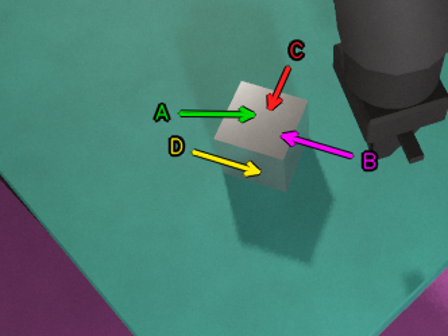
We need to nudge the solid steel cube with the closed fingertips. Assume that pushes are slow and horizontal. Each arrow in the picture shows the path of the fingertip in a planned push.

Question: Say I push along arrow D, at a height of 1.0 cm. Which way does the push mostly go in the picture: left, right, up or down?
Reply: right

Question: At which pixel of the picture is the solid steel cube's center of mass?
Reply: [264, 137]

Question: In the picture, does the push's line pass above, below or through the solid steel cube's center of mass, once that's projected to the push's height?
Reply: Below it

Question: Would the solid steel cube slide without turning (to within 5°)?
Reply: No.
